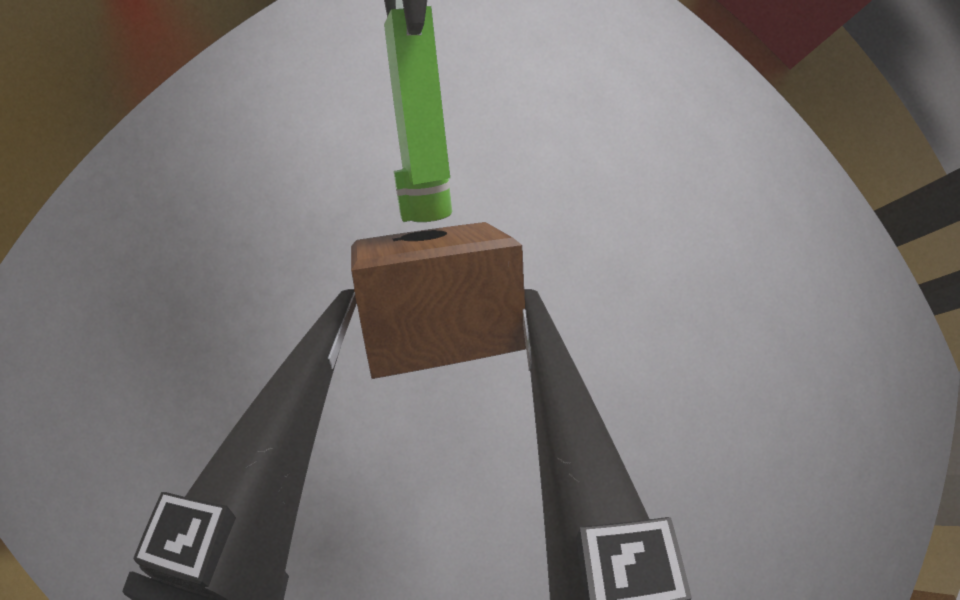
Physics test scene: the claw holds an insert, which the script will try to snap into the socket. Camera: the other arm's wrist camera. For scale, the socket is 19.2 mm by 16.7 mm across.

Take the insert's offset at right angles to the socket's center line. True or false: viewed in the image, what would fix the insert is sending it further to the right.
False
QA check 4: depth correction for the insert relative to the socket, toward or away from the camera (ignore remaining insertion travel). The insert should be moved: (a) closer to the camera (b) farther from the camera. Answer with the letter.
a
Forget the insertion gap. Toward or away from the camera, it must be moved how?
Toward the camera
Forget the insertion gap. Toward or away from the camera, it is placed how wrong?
Too far away from the camera
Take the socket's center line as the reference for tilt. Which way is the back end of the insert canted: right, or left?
It's canted left.
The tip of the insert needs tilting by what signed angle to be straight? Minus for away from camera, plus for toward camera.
+6°
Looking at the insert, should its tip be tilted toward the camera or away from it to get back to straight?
toward
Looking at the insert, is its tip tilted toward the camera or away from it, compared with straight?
away
